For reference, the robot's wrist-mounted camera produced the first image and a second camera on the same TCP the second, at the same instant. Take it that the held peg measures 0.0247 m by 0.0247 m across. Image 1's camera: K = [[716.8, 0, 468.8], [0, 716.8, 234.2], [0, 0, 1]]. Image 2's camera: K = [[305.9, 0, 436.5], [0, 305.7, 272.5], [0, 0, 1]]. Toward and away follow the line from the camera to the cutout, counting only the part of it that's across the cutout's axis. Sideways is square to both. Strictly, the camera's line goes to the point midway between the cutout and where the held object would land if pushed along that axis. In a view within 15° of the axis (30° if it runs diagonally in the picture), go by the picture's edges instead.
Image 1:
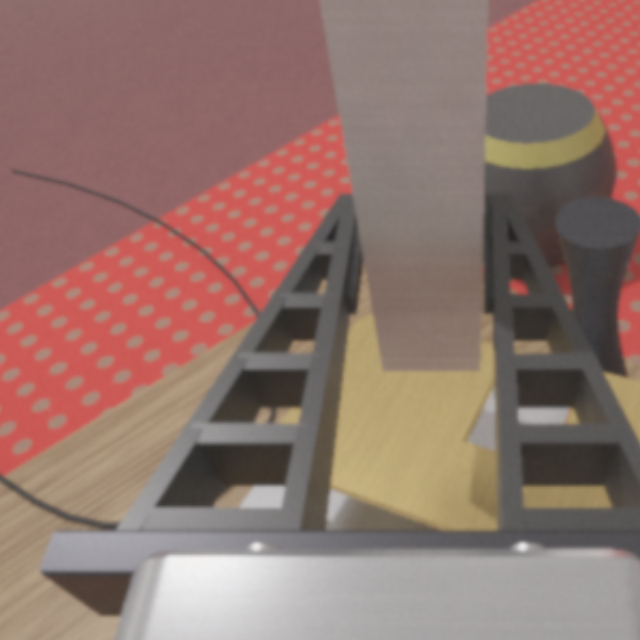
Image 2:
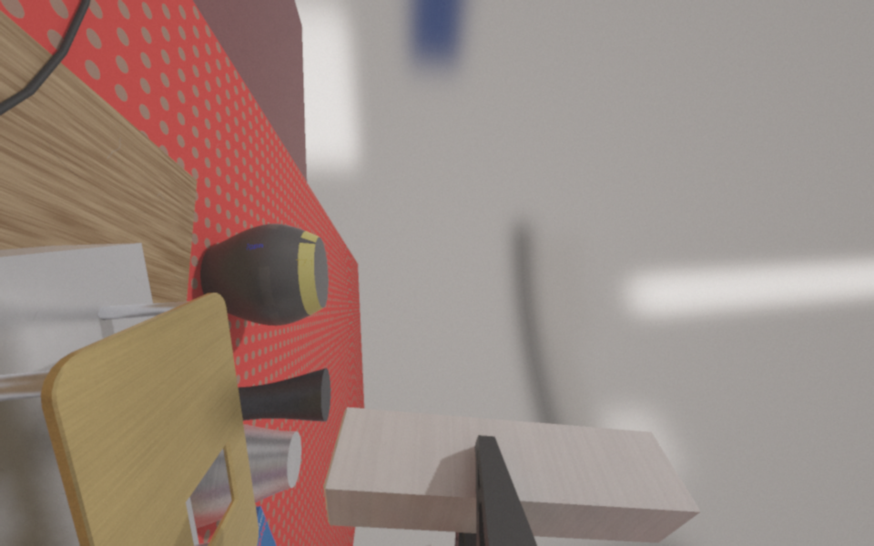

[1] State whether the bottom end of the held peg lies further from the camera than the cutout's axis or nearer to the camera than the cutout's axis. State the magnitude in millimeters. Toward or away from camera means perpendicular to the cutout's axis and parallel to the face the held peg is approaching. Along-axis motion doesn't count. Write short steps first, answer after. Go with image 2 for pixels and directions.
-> Image 2: tip at (336, 463), cutout at (216, 500)
Image 1: tip at (433, 332), cutout at (520, 418)
Let g be the gap along the axis, d the offset away from image 2's camera, and s the offset downward in image 2
s ≈ -5.1 mm
In image 2 it looks 31.9 mm out along the axis: 0.92 g + 0.4 d + 0.01 s = 31.9
In image 1 it looks -21.7 mm across the axis (right is positive): 0.9 d + 0.43 s = -21.7
Solving: g = 44.2 mm, d = -21.7 mm
Answer: Nearer, 21.7 mm
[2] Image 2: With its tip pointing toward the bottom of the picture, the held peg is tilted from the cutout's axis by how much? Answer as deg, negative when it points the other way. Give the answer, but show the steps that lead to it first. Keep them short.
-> Tip at (336, 463)
50 mm back along its center line: (485, 473)
If it were straight, that would be at (482, 441)
The difference has a component of 32.6 px toward the bottom of the picture
At about 3.37 px/mm, that's 32.6 / 3.37 = 9.7 mm
Its rear end leans asin(9.7 / 50) = 11° that way, so its tip points toward the top of the picture
Answer: -11
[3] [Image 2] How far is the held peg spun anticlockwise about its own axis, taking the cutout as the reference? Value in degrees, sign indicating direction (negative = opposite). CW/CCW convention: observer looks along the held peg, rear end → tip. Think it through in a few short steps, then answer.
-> Across its tip, its midline runs from (325, 505) to (345, 430)
Matched to the cutout, that would run from (325, 494) to (345, 439)
So it's rolled about 23° anticlockwise
Answer: 23
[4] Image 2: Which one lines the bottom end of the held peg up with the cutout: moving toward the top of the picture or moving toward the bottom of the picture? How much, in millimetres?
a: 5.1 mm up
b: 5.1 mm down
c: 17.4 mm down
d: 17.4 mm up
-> b
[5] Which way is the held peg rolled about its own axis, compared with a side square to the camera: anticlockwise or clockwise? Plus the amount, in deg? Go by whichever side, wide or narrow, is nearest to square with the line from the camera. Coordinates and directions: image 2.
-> Clockwise, 25 degrees
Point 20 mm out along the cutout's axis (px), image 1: (517, 374)
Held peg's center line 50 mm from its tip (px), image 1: (424, 199)
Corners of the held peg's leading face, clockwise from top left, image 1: (392, 297), (476, 297), (477, 369), (386, 369)
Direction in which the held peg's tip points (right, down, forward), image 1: [0.00, 0.67, 0.74]
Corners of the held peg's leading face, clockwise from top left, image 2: (344, 410), (346, 447), (328, 521), (323, 486)
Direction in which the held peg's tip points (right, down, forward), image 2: [-0.99, -0.11, -0.07]
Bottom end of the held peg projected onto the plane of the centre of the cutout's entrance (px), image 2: (185, 487)
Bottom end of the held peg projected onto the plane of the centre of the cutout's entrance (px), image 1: (449, 434)
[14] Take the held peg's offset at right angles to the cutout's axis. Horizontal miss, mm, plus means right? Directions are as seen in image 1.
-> -22.0 mm
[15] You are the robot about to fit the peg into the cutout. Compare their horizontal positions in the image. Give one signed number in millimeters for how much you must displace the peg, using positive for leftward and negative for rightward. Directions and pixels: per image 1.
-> -22.0 mm
